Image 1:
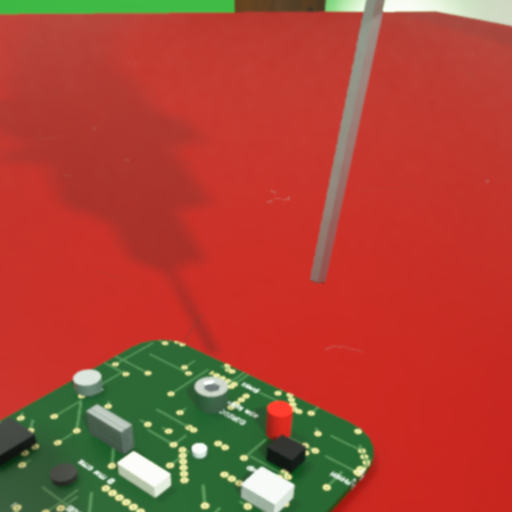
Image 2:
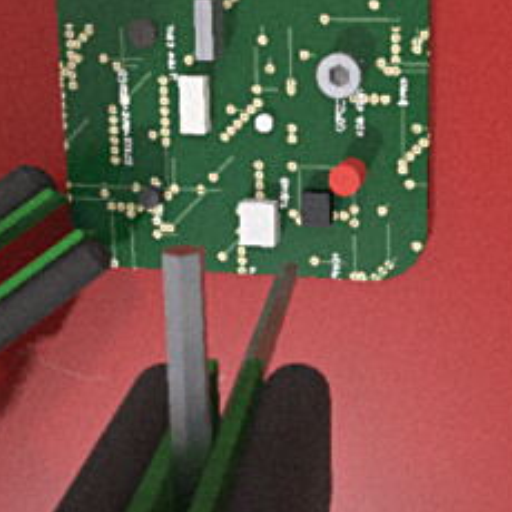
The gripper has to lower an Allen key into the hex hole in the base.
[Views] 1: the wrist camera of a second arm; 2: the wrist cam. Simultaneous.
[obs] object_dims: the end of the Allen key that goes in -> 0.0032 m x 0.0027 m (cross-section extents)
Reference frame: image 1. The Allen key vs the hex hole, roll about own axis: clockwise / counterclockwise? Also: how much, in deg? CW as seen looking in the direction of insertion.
Can't tell exactly from this view: probably between 24° clockwise and 6° counterclockwise. A closer look or another angle would help.

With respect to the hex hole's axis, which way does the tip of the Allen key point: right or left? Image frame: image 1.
left

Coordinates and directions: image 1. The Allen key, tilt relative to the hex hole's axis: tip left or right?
left

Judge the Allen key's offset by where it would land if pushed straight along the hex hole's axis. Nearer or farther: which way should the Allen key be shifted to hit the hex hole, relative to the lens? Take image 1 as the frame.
Farther

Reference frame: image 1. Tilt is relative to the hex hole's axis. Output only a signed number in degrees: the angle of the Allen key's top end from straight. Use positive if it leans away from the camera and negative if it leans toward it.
7

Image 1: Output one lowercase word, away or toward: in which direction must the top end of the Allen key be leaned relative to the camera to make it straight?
toward

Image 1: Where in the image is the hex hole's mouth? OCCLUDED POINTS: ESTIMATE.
[211, 386]

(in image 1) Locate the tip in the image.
[317, 280]

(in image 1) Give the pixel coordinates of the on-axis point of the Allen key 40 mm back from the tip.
[370, 23]

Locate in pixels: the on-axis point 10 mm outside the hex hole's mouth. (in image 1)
[211, 349]

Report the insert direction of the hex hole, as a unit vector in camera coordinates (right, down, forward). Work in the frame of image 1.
[-0.03, 0.81, 0.59]

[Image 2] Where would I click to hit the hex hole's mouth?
[338, 76]

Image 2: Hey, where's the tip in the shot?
[289, 269]

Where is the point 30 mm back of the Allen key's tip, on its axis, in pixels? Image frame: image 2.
[260, 350]

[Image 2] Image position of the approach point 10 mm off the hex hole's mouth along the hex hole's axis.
[324, 82]

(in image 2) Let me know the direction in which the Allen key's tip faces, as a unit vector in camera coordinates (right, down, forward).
[0.00, -0.20, 0.98]

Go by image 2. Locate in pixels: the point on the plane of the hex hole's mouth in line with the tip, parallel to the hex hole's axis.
[341, 211]

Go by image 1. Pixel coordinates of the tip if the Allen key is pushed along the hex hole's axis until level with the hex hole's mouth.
[301, 430]
